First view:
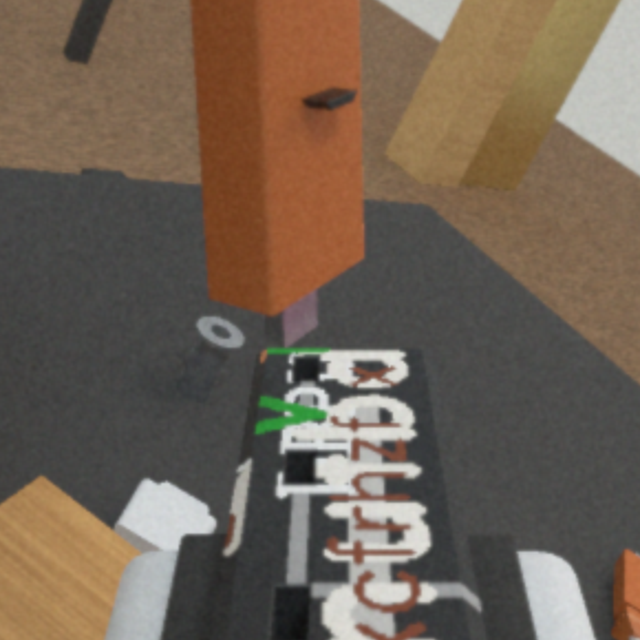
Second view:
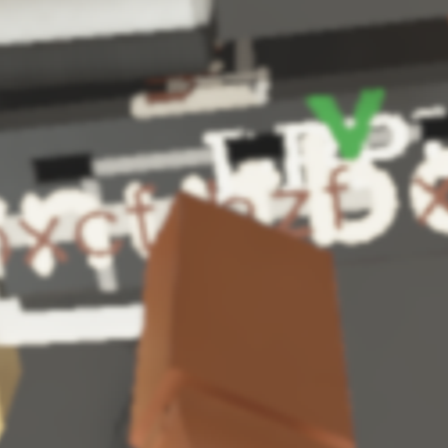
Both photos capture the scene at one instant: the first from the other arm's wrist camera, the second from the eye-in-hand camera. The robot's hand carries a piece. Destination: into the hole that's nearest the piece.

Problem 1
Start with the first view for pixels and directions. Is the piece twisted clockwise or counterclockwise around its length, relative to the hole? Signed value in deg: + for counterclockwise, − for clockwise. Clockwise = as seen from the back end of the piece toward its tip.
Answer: -32.7
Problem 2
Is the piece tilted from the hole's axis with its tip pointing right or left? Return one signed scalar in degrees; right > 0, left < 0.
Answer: 0.7
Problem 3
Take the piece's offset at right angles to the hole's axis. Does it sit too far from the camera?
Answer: No.
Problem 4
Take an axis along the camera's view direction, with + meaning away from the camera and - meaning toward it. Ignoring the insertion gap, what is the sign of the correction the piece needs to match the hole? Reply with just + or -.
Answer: +
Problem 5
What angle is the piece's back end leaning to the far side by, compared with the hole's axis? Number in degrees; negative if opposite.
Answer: 0.3
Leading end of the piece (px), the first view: [291, 334]
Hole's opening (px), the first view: [299, 466]
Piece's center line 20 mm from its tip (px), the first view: [285, 163]
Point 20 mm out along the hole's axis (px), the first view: [295, 311]
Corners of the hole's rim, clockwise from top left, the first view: [286, 449], [315, 449], [313, 485], [283, 485]
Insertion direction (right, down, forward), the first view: [0.02, 0.96, 0.27]
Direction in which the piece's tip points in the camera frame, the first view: [0.03, 0.96, 0.26]
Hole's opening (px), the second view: [255, 148]
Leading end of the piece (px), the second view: [239, 221]
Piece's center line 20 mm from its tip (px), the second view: [241, 319]
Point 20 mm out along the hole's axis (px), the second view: [257, 231]
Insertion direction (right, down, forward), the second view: [0.03, -0.34, 0.94]
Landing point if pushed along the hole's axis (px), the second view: [239, 146]
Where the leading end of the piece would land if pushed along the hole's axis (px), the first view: [295, 476]
